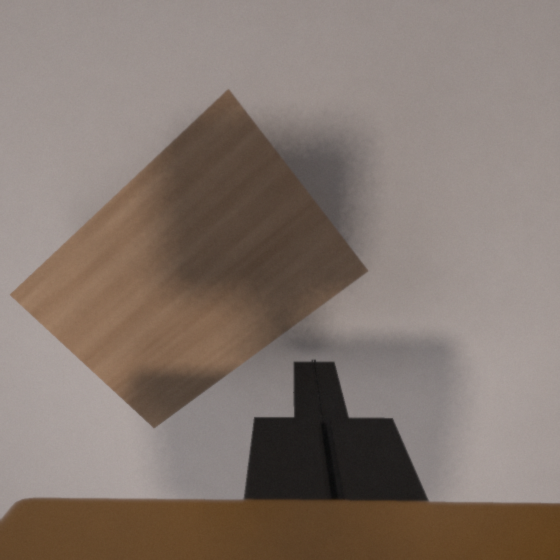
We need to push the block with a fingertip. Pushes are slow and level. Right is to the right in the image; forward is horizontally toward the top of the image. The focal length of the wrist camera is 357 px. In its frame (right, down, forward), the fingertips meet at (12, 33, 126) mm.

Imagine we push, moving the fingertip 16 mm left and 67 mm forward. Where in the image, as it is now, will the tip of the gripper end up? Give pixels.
(264, 178)

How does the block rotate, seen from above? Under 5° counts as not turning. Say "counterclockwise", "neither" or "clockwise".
counterclockwise

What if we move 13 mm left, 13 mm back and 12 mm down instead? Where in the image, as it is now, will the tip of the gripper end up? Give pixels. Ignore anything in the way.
(277, 387)

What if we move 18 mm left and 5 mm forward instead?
(261, 363)

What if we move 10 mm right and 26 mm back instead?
(339, 436)
